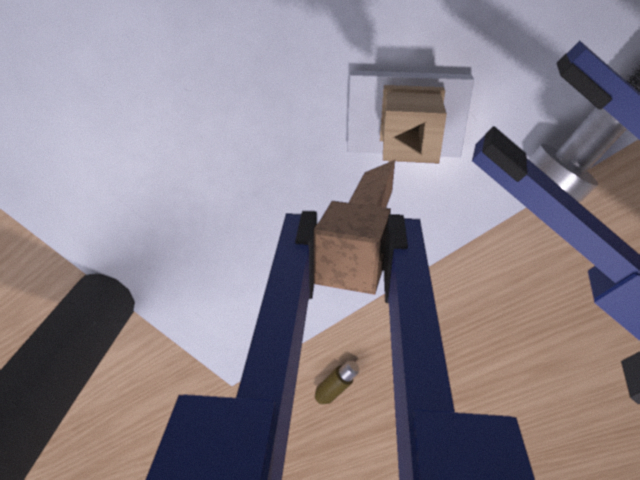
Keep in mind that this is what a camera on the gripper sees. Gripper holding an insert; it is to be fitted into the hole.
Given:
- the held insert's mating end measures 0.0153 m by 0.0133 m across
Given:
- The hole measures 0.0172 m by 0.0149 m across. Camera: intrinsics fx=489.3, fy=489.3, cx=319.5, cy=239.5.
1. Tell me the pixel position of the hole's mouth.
(413, 138)
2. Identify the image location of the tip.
(384, 173)
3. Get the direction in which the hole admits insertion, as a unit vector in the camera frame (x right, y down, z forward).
[0.12, -0.54, 0.84]
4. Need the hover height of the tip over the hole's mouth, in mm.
40
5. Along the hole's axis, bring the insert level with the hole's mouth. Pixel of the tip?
(385, 140)
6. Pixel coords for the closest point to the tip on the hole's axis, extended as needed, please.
(416, 171)
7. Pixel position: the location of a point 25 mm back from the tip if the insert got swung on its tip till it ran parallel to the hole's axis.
(383, 199)
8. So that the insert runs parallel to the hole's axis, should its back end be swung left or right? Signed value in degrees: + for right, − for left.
8
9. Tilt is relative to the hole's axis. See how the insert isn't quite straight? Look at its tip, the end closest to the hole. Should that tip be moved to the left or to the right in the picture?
Left
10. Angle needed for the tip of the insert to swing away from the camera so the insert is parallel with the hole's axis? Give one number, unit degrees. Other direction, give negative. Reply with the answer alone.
-3
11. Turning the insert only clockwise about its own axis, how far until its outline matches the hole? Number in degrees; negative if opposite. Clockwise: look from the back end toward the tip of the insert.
0
